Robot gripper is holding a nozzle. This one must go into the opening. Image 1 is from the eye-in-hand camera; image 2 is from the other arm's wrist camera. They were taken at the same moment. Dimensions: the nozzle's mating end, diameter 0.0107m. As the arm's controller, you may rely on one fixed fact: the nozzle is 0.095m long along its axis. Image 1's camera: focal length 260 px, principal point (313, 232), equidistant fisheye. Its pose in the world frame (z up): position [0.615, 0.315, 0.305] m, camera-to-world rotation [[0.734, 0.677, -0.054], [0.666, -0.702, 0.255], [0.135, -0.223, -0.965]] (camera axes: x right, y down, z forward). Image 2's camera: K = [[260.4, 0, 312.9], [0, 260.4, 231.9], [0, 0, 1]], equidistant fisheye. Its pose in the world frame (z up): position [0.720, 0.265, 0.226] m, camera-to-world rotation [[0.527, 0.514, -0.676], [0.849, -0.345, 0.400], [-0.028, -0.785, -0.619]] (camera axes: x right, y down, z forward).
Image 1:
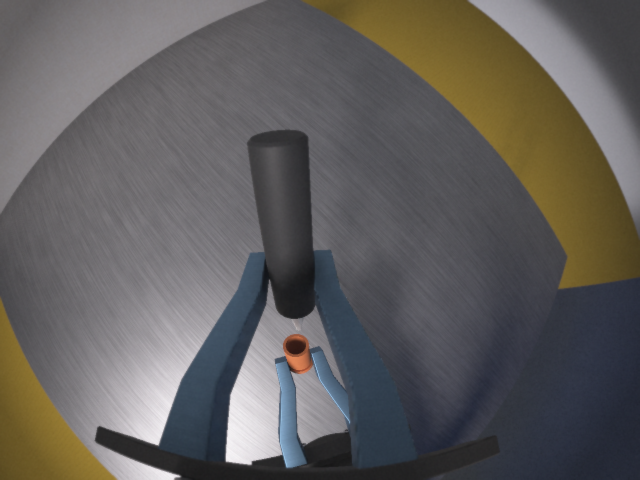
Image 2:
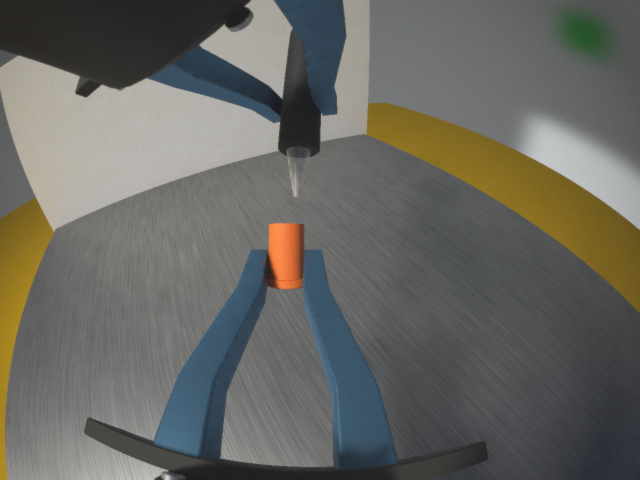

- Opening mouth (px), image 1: (295, 345)
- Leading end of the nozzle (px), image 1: (298, 329)
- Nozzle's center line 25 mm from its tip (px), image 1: (294, 297)
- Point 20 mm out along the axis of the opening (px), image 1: (291, 328)
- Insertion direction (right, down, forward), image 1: [0.04, 0.76, 0.65]
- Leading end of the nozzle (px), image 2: (296, 196)
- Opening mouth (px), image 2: (286, 224)
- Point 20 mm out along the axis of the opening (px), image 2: (286, 174)
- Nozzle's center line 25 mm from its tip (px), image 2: (299, 141)
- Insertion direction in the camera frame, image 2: [0.00, 1.00, 0.01]
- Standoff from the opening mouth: 11 mm
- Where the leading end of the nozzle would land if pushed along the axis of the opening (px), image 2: (296, 224)
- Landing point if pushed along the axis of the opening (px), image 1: (300, 338)

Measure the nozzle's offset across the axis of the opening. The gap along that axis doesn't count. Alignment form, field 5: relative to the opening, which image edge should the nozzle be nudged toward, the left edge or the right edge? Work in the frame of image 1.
Left edge

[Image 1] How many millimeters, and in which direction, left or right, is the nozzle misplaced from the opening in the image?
3 mm, right

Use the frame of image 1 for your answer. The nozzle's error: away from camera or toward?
Away from the camera.

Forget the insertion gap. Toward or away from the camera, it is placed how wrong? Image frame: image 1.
Too far away from the camera

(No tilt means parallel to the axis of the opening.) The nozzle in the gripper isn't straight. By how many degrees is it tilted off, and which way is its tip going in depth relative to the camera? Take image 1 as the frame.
6°, tip toward the camera

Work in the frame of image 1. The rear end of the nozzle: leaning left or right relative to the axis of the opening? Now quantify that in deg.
1 deg right

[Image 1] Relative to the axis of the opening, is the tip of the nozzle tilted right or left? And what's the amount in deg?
1 deg left

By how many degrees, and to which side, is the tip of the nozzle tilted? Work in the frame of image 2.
3° to the left

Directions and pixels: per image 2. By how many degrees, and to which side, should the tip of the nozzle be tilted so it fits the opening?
3° to the right

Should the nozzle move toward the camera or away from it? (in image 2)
toward

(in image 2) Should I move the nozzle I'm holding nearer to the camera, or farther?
I should move it nearer.
